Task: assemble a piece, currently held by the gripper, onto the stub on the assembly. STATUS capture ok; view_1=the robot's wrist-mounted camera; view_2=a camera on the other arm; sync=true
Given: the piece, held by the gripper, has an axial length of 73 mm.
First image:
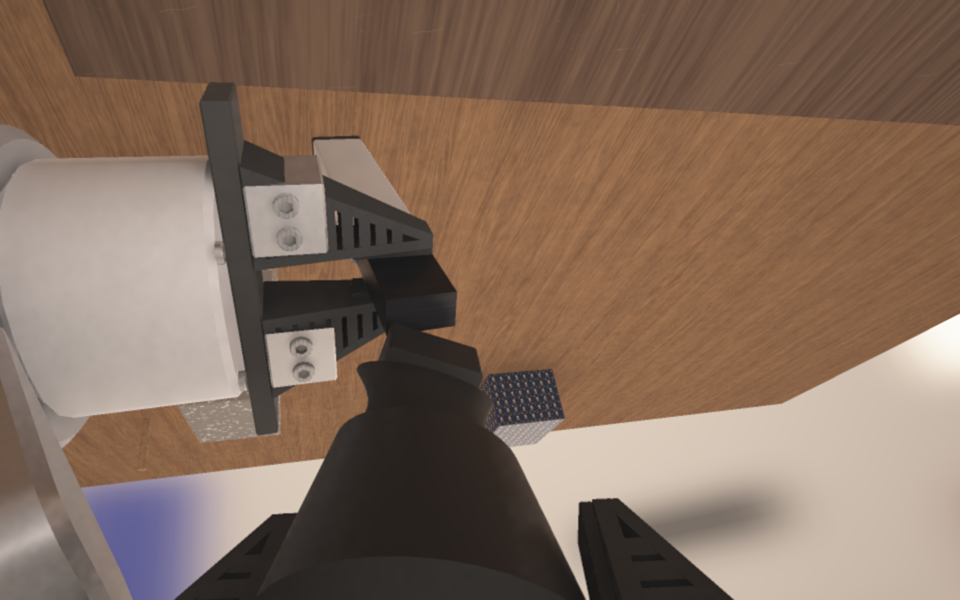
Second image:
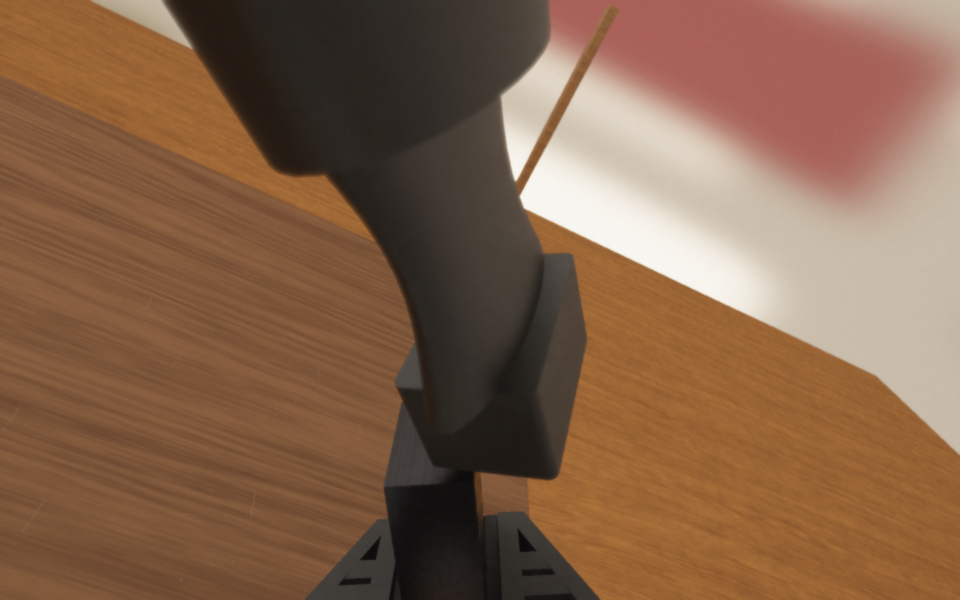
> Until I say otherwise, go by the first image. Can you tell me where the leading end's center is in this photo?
[425, 360]
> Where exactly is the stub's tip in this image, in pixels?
[421, 313]
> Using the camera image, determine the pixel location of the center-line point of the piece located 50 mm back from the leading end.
[432, 508]
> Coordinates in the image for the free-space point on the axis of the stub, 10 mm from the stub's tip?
[434, 337]
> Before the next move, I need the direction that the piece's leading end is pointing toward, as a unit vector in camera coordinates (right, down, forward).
[-0.09, -0.36, 0.93]
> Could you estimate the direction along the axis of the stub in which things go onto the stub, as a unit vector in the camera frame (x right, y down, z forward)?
[-0.34, -0.50, 0.80]
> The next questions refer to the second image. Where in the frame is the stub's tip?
[433, 436]
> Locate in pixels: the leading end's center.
[515, 396]
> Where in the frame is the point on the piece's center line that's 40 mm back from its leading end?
[412, 43]
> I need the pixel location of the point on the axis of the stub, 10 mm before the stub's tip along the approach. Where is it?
[425, 363]
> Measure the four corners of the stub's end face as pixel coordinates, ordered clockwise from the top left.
[401, 401], [474, 397], [474, 481], [383, 486]
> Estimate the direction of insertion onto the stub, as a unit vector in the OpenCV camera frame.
[0.07, 0.93, 0.36]
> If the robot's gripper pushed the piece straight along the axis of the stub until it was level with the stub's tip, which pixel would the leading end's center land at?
[516, 433]
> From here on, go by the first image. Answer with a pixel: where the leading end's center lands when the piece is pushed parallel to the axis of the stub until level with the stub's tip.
[419, 348]
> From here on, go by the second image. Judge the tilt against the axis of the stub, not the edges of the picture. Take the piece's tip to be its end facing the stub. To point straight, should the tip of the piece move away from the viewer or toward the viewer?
toward
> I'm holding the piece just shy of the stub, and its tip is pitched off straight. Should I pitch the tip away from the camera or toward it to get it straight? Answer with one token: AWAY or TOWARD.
TOWARD
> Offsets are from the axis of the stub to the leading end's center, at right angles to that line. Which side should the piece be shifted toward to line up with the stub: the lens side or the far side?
the far side
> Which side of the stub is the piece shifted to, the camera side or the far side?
The camera side, 0.7 mm.
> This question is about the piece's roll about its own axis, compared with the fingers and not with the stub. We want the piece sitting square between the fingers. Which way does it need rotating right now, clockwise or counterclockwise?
It needs rotating counterclockwise, by 25°.
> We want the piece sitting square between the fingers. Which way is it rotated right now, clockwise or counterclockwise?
Right now it's rotated clockwise, by 25°.
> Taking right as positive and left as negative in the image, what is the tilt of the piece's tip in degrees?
11°
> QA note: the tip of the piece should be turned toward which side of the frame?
Left
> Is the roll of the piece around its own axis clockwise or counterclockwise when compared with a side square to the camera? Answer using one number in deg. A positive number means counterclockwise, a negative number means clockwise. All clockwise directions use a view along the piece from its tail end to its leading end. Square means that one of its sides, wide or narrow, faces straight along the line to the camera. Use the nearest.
-26
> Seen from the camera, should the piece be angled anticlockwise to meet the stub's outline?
Yes
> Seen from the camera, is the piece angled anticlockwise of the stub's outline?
No
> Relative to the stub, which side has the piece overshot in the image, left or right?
Right
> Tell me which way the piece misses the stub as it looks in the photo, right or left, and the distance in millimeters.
Right, 10.0 millimeters
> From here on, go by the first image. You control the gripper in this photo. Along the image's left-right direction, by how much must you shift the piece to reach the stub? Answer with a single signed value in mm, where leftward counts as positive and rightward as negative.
-4.1 mm
